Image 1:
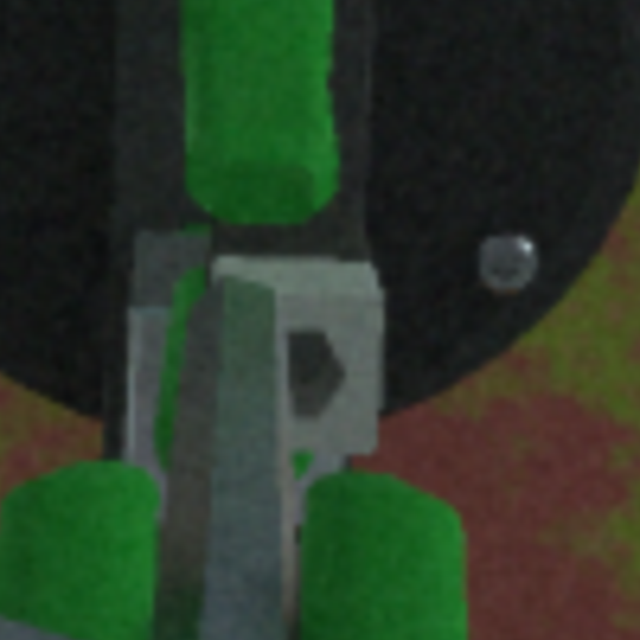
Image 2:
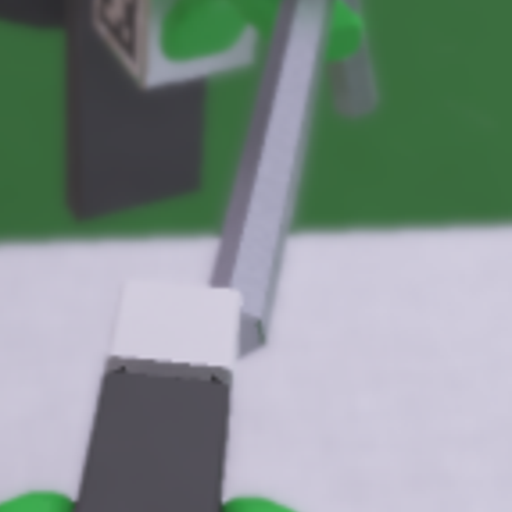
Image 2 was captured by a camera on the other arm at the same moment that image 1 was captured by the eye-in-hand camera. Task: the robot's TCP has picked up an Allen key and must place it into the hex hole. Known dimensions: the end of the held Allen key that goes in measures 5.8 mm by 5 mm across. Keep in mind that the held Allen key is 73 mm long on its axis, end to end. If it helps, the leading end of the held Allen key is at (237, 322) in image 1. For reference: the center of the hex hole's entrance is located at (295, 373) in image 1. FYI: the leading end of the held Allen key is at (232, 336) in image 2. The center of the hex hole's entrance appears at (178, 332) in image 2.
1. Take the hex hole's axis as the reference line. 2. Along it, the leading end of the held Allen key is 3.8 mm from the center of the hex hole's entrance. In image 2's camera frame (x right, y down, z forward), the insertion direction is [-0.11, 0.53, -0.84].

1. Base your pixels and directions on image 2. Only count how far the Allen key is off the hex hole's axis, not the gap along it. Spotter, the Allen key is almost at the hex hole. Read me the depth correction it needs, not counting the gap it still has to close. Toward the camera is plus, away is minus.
+3.3 mm
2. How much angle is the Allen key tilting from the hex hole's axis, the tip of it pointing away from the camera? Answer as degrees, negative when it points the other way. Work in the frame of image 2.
-2
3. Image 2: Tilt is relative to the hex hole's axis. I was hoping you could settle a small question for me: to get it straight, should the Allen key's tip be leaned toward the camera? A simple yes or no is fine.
No
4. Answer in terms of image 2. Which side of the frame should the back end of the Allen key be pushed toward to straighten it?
Left
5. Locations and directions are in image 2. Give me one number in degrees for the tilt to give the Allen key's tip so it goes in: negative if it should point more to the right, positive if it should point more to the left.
-4°
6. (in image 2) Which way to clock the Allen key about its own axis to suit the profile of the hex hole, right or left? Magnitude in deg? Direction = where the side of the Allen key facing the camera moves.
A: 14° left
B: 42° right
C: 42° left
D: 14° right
D
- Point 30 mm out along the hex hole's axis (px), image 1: (320, 567)
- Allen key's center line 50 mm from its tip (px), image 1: (226, 593)
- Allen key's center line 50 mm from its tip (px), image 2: (305, 16)
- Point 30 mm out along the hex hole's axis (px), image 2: (214, 101)
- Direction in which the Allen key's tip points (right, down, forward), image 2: [-0.18, 0.49, -0.85]
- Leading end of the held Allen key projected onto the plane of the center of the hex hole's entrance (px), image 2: (228, 371)
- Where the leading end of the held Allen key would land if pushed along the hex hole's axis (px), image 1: (236, 304)
